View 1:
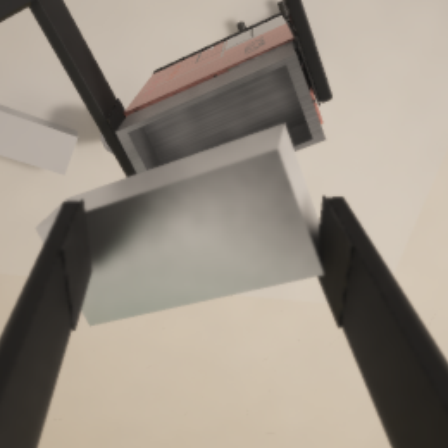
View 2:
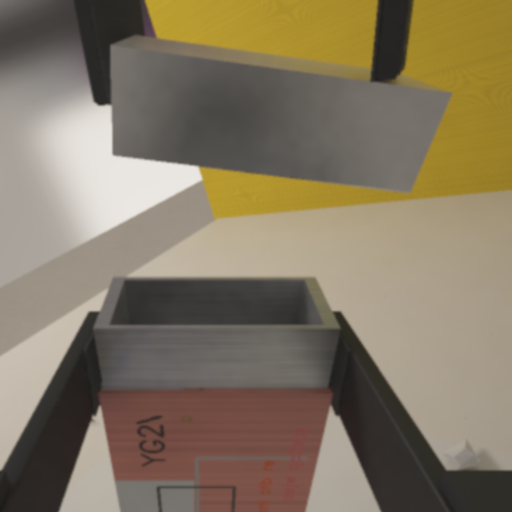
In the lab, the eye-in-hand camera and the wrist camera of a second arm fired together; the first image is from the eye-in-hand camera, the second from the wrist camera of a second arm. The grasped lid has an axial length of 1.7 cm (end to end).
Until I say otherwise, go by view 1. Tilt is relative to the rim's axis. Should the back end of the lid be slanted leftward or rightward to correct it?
It should be slanted rightward.
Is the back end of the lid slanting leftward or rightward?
It slants leftward.
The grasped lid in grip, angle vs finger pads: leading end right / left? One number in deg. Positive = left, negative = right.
-14
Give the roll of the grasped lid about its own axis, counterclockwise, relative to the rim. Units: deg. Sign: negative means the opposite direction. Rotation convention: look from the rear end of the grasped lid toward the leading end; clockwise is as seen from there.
-1
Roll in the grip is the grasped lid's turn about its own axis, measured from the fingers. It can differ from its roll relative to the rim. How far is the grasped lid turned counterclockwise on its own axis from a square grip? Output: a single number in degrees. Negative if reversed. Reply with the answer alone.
23
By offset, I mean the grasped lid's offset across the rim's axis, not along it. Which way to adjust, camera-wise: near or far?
Near.
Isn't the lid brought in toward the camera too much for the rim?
No
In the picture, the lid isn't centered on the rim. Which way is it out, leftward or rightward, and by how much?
Leftward, 3.7 mm
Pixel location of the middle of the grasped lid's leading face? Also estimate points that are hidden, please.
(189, 215)
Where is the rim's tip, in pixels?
(218, 136)
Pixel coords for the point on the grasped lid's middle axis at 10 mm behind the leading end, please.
(179, 234)
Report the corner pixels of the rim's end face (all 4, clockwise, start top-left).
(115, 132), (296, 54), (326, 139), (153, 205)
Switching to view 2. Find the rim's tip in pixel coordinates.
(215, 300)
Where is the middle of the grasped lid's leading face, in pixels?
(257, 154)
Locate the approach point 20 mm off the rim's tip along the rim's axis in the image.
(217, 221)
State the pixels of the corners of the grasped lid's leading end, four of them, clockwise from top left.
(134, 123), (368, 153), (410, 193), (112, 156)
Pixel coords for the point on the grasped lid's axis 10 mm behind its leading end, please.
(267, 103)
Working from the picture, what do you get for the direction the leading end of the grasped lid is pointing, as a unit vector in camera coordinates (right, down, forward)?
[-0.12, 0.78, 0.61]
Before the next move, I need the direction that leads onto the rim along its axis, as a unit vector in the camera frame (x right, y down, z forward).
[0.00, 0.82, 0.57]
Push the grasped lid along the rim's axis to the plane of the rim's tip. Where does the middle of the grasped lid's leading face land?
(248, 287)
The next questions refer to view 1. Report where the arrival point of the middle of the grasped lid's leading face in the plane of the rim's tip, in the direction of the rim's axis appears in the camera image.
(199, 166)
